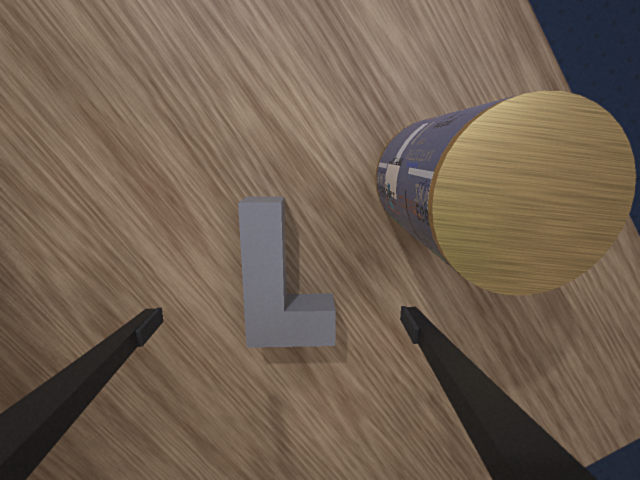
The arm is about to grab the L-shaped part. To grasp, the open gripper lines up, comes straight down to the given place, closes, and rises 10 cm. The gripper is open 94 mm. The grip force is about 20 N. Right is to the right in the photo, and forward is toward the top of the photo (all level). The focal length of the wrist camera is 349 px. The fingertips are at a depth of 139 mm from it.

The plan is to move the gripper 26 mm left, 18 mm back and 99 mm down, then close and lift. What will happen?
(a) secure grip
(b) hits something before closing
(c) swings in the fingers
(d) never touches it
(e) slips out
a
